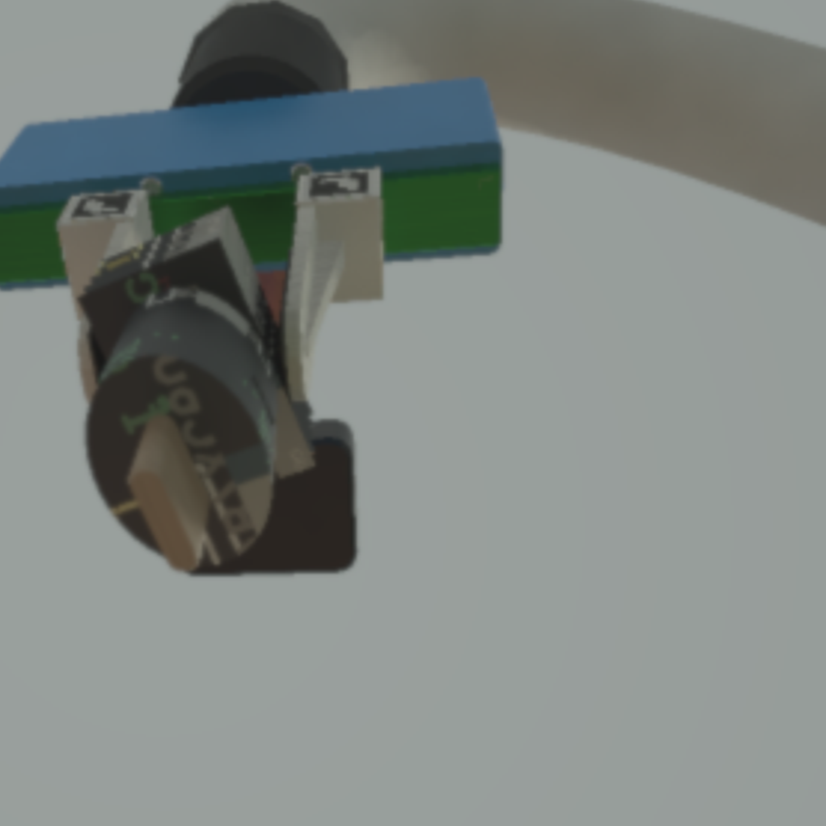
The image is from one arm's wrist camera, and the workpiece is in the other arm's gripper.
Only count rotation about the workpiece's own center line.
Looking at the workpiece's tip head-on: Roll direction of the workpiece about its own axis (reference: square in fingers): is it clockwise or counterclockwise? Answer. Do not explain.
Counterclockwise
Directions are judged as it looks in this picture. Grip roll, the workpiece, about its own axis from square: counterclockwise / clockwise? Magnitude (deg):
Counterclockwise, 17°
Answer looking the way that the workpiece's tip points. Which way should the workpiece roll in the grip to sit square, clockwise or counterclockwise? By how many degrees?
Counterclockwise, 17°
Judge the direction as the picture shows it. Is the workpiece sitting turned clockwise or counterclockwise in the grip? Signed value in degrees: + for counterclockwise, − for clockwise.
17
